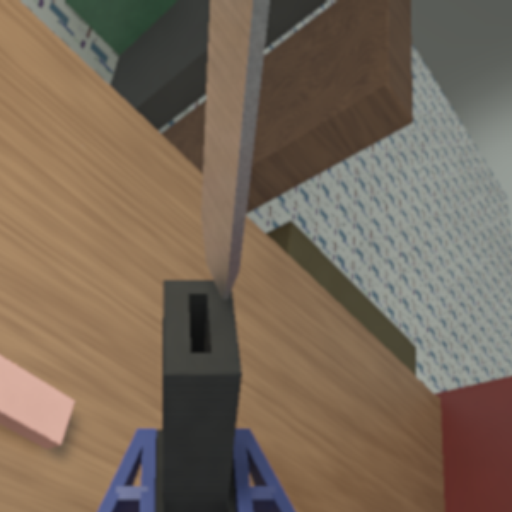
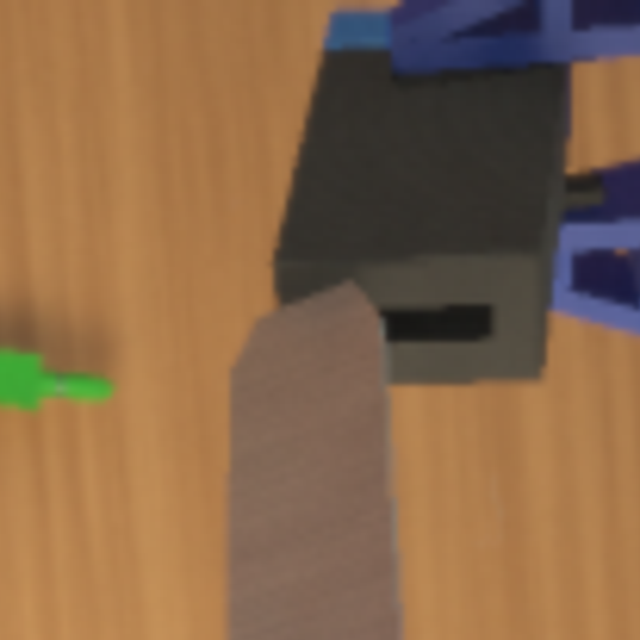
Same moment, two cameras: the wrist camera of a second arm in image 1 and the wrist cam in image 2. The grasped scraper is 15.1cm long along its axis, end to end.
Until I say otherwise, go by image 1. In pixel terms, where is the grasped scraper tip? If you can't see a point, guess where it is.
[216, 281]

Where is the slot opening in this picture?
[199, 321]

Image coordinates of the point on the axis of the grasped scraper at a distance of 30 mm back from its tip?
[229, 108]

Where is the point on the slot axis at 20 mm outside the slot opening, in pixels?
[204, 207]

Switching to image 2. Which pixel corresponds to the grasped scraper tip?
[306, 304]

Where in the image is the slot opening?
[409, 325]

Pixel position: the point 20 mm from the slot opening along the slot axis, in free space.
[387, 453]

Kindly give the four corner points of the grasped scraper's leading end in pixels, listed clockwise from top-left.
[256, 317], [352, 280], [355, 290], [260, 327]

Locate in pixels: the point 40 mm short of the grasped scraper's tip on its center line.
[312, 574]

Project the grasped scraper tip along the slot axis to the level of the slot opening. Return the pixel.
[308, 294]

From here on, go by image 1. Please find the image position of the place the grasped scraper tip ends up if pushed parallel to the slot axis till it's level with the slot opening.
[216, 289]

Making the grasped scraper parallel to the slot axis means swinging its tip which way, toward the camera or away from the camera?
Toward

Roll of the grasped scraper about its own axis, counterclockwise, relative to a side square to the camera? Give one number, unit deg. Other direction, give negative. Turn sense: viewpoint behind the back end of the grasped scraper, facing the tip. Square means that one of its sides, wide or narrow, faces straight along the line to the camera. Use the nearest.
21

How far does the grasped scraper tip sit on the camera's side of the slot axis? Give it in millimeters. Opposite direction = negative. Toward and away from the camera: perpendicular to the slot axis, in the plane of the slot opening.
-9.2

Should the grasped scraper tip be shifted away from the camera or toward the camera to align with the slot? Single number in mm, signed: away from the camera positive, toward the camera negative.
-9.2

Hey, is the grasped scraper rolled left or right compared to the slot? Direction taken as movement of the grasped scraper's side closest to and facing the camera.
Right

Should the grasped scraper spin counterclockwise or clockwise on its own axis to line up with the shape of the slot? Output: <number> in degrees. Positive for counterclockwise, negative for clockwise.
-15

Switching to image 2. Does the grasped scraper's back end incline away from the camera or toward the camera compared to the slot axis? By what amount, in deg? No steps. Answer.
Toward, 2 degrees

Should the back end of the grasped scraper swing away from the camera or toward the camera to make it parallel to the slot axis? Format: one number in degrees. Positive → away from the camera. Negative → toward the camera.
2
